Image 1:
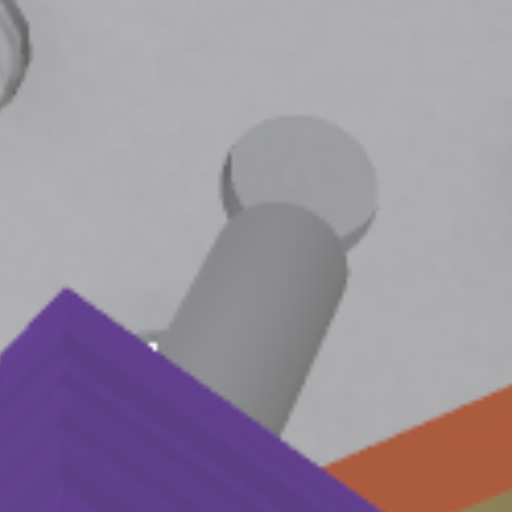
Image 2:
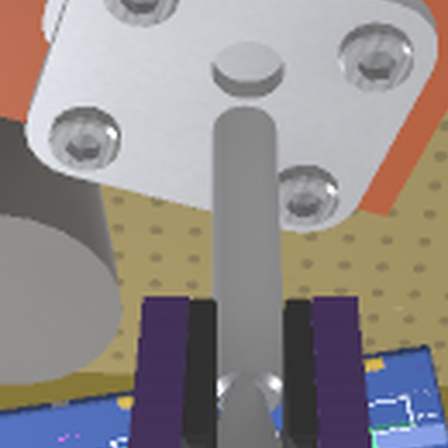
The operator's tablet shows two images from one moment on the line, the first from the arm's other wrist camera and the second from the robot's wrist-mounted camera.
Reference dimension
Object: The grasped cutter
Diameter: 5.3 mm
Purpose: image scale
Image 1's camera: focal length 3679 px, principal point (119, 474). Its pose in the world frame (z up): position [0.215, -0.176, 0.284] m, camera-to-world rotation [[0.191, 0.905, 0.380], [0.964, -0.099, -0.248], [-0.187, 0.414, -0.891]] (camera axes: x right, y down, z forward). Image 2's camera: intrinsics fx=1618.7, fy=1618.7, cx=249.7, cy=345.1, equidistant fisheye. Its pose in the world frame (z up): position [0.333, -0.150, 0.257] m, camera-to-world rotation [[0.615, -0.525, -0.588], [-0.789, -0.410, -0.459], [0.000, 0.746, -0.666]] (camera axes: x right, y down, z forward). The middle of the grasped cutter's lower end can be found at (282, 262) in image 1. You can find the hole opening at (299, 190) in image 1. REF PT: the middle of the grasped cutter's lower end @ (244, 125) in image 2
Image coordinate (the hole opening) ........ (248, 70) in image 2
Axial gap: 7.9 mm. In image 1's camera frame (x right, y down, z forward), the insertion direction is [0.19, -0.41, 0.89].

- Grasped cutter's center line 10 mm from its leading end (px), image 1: (233, 360)
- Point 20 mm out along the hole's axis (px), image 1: (218, 383)
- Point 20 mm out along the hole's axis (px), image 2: (247, 228)
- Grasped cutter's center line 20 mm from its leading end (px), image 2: (247, 302)
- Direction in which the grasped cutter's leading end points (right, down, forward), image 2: [-0.01, -0.76, 0.65]
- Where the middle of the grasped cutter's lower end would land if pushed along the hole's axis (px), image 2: (244, 67)
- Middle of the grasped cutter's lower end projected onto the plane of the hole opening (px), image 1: (310, 191)
